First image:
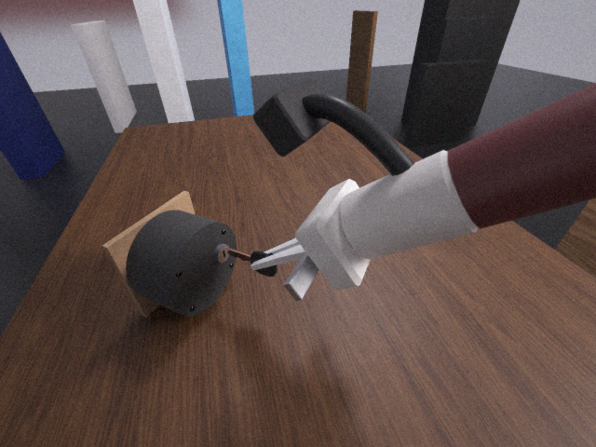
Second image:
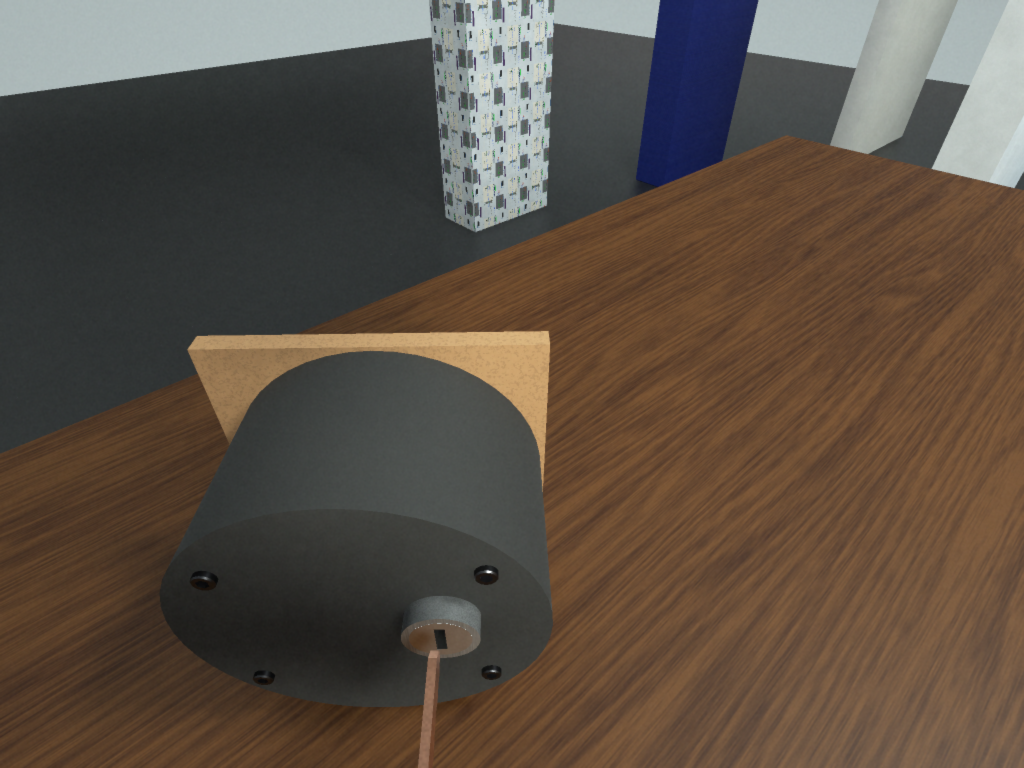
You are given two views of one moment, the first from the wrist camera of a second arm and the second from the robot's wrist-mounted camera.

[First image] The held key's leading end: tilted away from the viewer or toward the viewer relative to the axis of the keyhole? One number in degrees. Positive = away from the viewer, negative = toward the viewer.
0
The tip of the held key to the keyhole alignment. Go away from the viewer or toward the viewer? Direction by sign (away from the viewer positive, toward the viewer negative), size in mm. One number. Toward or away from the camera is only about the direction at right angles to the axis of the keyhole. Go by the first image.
4.7
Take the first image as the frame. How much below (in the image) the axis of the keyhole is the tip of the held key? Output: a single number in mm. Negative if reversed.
-3.4
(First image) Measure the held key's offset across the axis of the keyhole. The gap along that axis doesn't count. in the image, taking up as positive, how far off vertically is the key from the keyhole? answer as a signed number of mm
+3.4 mm
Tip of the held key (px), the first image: [228, 251]
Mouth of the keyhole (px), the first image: [224, 254]
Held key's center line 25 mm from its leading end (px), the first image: [249, 259]
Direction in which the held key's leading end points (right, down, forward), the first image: [-0.90, -0.25, 0.35]
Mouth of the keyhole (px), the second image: [440, 639]
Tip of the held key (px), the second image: [435, 653]
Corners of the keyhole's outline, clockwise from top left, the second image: [433, 629], [444, 629], [447, 648], [437, 649]
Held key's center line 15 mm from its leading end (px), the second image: [428, 729]
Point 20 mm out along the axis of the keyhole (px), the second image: [433, 734]
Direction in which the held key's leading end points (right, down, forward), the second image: [-0.02, -0.63, 0.77]
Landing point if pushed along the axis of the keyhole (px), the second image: [437, 626]
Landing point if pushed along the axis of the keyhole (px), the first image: [223, 249]
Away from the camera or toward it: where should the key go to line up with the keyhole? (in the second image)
Away from it
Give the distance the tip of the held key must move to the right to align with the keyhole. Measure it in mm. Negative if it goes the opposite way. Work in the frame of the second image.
1.0
